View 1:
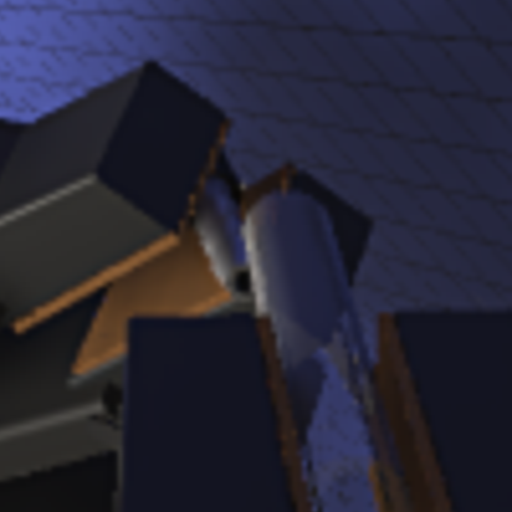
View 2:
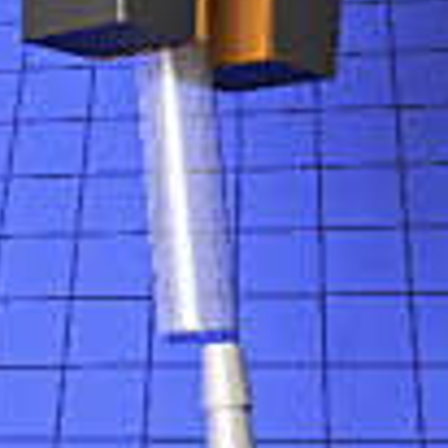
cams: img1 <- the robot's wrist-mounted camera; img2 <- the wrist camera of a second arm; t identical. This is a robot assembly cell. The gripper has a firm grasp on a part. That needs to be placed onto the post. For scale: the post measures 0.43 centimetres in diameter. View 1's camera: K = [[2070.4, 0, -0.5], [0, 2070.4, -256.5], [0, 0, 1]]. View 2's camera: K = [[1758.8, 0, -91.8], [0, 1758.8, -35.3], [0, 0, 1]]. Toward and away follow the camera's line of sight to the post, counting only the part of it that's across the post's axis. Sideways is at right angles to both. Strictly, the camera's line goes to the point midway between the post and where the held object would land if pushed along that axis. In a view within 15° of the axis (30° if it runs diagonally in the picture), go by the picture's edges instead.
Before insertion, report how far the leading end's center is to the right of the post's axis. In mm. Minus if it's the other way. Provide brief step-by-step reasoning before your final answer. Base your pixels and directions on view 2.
Leading end at [199, 337], post at [221, 348]
Gap along the axis ≈ 2.7 mm
Pushed straight on, it lands at [202, 367]
Its miss has a component of 20.6 px to the left
Scale that way ≈ 11.69 px/mm
Offset = 20.6 / 11.69 = 1.8 mm
Final answer: -1.8
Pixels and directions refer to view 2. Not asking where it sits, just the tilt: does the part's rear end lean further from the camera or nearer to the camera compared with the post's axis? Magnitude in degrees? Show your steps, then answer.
Leading end at [199, 337]
20 mm back along its center line: [179, 120]
If it were straight, that would be at [179, 128]
The difference has a component of 9.8 px nearer to the camera
At about 4.05 px/mm, that's 9.8 / 4.05 = 2.4 mm
Its rear end leans asin(2.4 / 20) = 7° that way, so its leading end points further from the camera
Final answer: 7° nearer
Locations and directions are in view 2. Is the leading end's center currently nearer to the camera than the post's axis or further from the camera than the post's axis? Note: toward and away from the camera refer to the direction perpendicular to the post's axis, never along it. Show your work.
View 2: leading end at [199, 337], post at [221, 348]
View 1: leading end at [287, 230], post at [246, 282]
Let g be the gap along the axis, d the offset away from view 2's camera, and s the offset to the right in view 2
s ≈ -1.8 mm
In view 2 it looks 1.1 mm out along the axis: 0.97 g - 0.26 d = 1.1
In view 1 it looks 4.9 mm across the axis (right is positive): 0.93 d + 0.36 s = 4.9
Solving: g = 2.7 mm, d = 6.0 mm
Final answer: further
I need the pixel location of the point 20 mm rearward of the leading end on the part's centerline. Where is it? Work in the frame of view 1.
[315, 346]
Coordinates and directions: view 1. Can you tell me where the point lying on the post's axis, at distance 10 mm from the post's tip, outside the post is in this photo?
[266, 328]
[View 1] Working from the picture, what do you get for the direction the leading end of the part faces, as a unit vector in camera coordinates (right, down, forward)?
[0.03, -0.19, 0.98]
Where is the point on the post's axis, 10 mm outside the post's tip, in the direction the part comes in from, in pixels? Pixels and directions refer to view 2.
[209, 236]
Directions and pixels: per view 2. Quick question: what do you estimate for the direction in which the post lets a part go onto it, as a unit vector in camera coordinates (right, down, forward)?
[0.02, 0.89, -0.47]
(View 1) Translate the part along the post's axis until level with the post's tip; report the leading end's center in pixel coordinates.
[281, 219]
